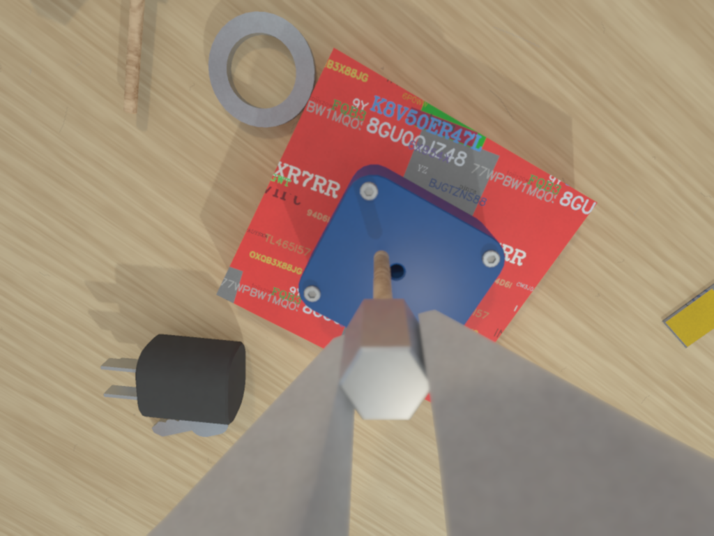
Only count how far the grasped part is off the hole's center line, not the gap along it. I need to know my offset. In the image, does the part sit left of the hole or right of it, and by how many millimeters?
Left of it, 4.2 mm

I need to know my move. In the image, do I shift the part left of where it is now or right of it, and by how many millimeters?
Right of it, 4.2 mm

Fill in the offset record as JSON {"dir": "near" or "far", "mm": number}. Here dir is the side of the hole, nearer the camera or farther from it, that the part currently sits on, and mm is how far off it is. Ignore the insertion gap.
{"dir": "near", "mm": 6.2}
